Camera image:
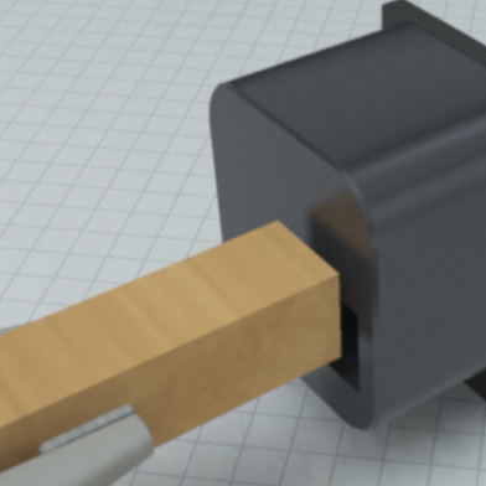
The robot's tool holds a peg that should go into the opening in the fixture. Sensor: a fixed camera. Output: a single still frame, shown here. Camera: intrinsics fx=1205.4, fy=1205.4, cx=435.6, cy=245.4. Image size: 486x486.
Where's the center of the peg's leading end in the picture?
[309, 288]
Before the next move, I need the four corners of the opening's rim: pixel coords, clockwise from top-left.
[297, 262], [358, 315], [360, 395], [302, 340]
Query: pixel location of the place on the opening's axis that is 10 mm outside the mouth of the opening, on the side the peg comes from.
[283, 350]
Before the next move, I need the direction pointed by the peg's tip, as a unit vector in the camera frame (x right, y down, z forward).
[0.78, -0.36, 0.51]
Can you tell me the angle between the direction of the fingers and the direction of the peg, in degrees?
0
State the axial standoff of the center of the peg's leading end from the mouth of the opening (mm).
3
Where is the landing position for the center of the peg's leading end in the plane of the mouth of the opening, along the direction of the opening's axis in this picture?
[323, 281]
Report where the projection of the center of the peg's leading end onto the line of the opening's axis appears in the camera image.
[314, 335]
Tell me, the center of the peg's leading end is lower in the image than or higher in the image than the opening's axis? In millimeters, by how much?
8 mm higher
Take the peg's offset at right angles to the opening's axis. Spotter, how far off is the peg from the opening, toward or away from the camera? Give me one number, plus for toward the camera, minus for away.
+7 mm
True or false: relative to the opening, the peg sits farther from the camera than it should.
False
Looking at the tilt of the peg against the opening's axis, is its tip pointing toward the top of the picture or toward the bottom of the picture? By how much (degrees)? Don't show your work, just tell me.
0°
